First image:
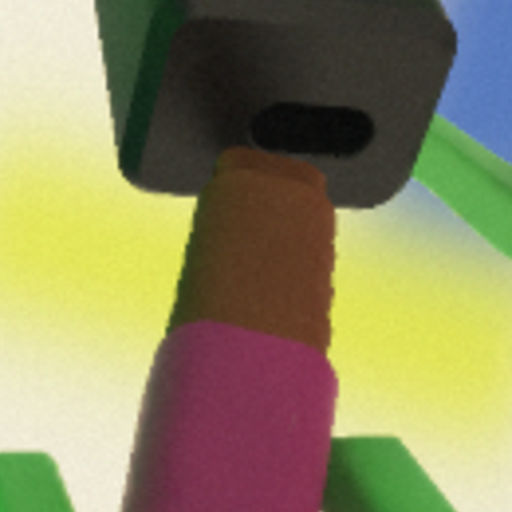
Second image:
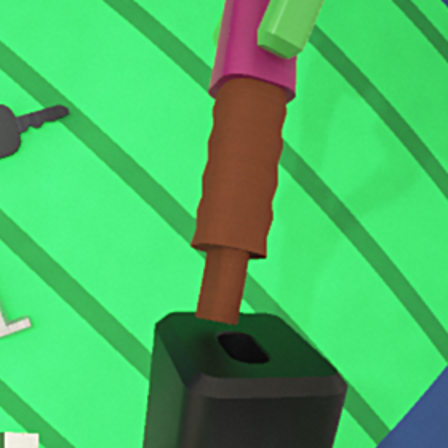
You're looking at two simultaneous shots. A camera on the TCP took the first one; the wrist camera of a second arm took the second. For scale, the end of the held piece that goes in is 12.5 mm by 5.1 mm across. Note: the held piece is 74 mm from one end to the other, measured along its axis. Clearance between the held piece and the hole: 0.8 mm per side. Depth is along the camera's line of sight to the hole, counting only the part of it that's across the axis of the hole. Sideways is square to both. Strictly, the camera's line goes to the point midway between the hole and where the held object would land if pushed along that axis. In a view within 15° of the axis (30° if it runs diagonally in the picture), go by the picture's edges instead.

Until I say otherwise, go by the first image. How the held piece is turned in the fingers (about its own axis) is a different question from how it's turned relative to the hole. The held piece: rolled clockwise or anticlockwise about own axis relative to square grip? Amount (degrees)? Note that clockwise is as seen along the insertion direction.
Clockwise, 3°

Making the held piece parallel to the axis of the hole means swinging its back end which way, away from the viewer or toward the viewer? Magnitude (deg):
Away, 16°

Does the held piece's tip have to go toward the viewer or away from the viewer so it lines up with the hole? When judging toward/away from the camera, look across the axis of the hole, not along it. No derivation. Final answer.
Toward

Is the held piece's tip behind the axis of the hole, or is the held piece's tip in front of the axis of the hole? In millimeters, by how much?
Behind, 1.5 mm

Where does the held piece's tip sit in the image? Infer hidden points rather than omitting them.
[270, 174]

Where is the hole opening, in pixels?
[312, 131]

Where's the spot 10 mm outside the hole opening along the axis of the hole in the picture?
[331, 192]

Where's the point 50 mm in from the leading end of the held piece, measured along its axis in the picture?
[226, 467]

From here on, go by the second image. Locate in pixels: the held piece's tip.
[215, 320]

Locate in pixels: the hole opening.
[242, 346]

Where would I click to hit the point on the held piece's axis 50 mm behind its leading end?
[255, 51]

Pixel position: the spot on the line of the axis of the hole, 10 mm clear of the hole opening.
[250, 288]

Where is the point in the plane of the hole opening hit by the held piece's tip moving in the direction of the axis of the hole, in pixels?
[213, 336]

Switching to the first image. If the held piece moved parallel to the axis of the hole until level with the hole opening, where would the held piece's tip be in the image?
[265, 157]

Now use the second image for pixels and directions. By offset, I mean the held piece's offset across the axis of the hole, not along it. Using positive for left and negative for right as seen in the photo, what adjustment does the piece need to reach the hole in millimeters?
-5.2 mm

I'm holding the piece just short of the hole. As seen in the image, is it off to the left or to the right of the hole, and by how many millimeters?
To the left, 5.2 mm
